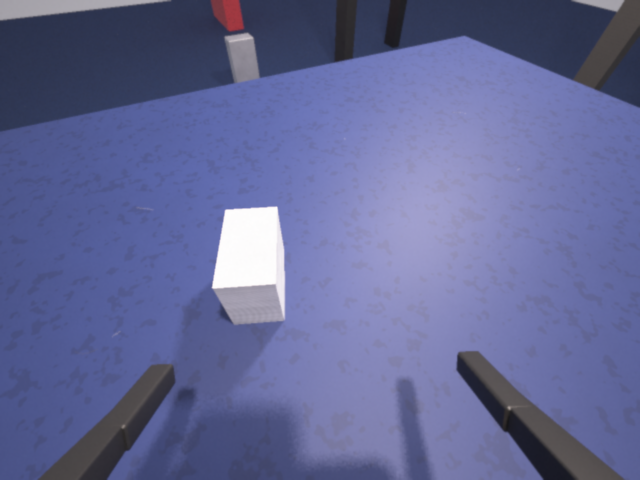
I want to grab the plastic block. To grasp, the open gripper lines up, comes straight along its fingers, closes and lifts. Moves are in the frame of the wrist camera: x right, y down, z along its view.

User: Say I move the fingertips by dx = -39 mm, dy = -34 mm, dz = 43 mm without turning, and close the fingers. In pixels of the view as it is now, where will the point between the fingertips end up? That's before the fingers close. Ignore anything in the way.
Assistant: (243, 264)

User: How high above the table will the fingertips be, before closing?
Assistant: 48 mm

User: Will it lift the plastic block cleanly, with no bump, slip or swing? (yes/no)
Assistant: no
